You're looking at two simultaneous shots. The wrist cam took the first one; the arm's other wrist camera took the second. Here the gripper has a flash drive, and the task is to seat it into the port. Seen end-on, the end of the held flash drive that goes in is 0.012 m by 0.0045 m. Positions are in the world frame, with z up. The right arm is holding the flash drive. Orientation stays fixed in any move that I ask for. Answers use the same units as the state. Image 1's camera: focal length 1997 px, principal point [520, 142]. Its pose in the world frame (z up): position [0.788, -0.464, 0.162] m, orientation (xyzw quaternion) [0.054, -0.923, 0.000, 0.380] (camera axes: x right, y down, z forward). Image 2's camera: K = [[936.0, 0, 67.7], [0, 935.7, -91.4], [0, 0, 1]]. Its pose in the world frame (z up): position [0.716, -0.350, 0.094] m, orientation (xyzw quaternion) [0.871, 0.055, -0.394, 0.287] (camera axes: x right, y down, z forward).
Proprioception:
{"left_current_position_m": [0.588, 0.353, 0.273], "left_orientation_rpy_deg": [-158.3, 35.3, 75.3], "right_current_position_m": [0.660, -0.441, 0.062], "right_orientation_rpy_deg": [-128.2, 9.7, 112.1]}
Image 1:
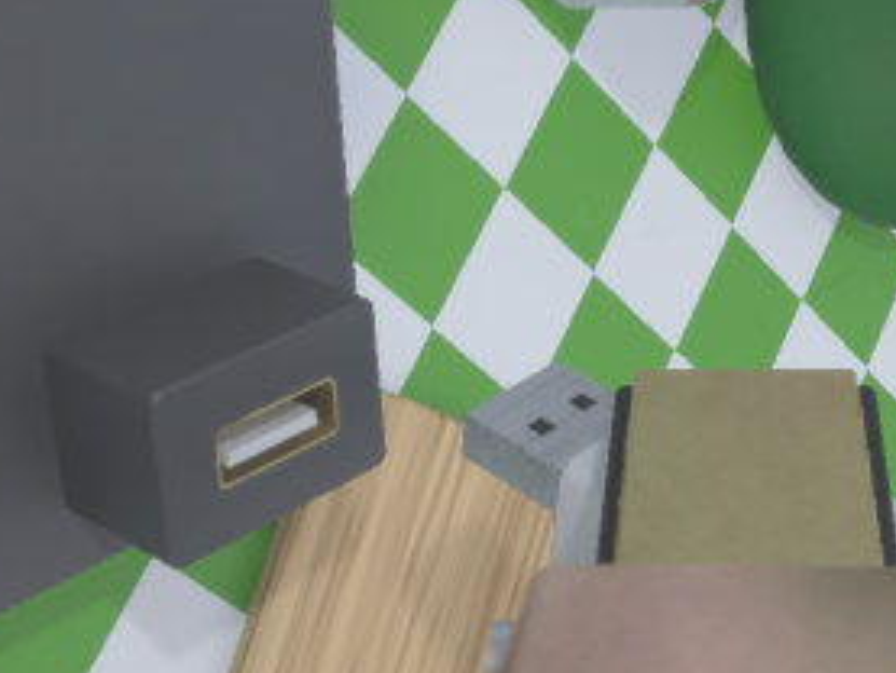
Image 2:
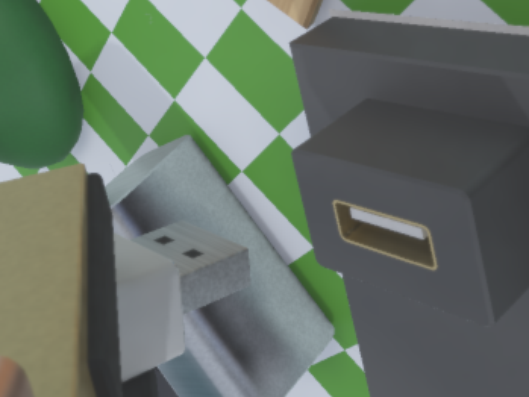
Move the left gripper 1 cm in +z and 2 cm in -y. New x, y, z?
[0.588, 0.333, 0.283]
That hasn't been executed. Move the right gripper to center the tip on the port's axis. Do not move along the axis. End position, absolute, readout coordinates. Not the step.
[0.674, -0.435, 0.062]
